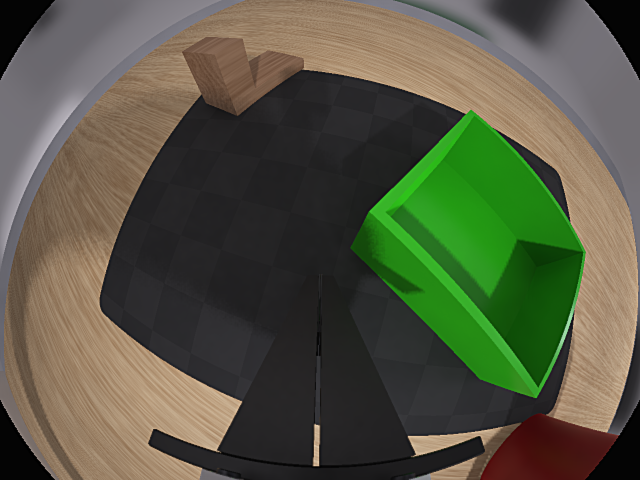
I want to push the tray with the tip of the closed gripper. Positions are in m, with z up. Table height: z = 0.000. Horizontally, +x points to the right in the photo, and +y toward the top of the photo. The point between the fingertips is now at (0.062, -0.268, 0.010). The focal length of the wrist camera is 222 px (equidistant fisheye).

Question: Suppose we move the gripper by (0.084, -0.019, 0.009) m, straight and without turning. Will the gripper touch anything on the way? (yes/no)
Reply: yes

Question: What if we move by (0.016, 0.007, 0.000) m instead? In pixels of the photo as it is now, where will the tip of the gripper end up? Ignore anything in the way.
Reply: (353, 272)

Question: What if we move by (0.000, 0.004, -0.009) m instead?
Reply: (320, 279)
